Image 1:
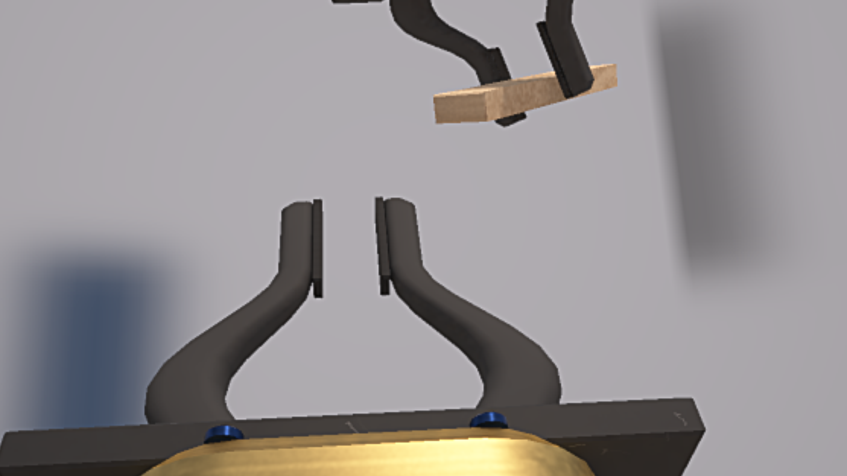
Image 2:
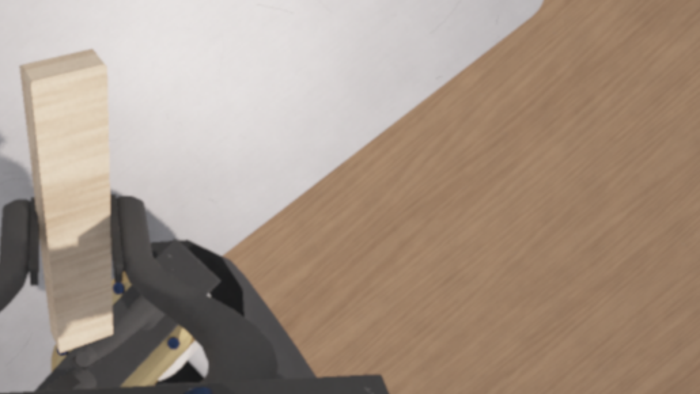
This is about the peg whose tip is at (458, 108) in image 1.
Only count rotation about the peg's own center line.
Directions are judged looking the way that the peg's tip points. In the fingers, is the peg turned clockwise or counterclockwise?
counterclockwise

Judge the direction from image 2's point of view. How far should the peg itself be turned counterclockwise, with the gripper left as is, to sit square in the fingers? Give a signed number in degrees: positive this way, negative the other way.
-19

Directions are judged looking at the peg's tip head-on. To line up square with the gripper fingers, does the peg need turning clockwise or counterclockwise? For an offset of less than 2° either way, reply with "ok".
counterclockwise

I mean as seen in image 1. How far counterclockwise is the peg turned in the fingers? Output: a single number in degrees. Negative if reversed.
-19
